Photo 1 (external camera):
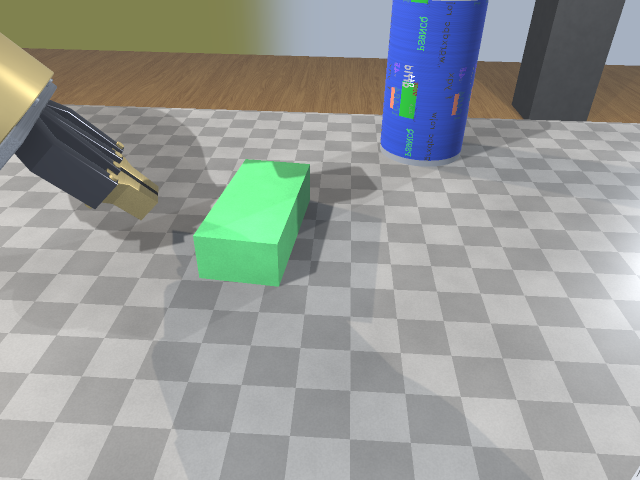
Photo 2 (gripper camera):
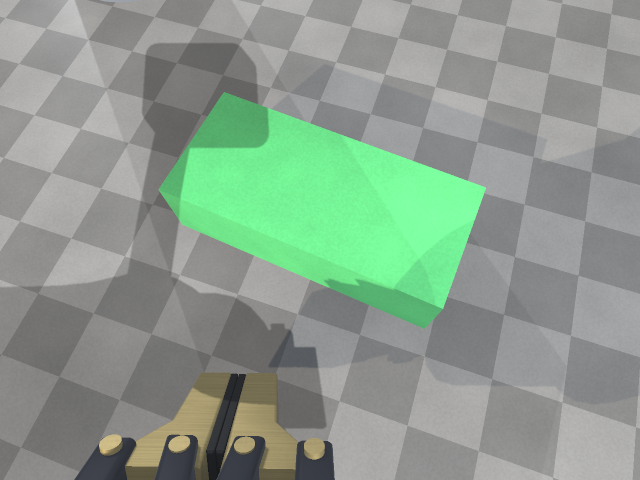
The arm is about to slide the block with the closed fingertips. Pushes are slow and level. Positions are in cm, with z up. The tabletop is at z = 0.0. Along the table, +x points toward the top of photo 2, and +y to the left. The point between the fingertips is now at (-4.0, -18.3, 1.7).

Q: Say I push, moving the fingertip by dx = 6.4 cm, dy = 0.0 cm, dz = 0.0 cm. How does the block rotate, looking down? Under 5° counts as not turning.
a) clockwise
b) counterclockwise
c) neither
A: a

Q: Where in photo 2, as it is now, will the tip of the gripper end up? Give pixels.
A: (252, 198)

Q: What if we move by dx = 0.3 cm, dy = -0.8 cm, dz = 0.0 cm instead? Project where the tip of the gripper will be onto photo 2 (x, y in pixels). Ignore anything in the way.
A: (269, 385)

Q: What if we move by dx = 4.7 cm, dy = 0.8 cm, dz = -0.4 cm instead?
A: (228, 247)

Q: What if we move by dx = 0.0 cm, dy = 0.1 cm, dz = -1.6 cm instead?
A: (245, 399)
